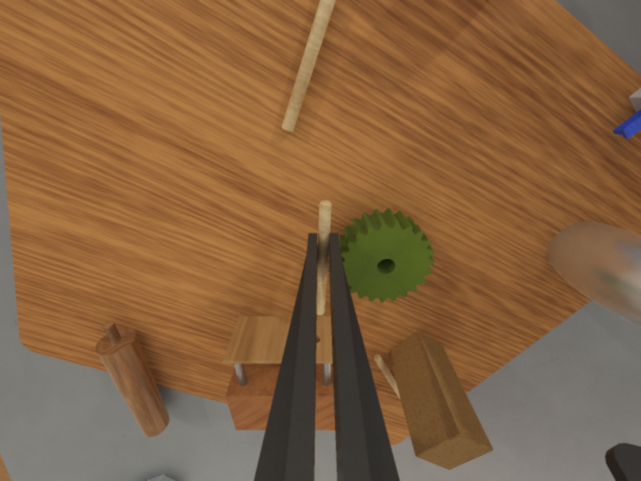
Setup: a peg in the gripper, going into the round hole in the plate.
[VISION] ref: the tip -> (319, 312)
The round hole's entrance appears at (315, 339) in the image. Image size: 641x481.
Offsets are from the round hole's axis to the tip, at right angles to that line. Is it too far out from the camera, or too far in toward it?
Too far out from the camera, 1.2 mm.
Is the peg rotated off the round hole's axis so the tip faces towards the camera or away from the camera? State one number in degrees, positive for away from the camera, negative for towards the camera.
0
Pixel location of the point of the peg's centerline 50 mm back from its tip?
(324, 229)
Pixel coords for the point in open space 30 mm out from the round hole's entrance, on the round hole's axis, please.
(315, 299)
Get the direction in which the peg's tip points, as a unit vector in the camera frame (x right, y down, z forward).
[-0.04, 0.87, 0.48]
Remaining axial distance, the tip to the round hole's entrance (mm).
19.5 mm
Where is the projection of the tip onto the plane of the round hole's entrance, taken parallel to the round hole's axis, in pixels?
(319, 337)
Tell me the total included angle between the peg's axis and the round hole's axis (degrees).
2 degrees
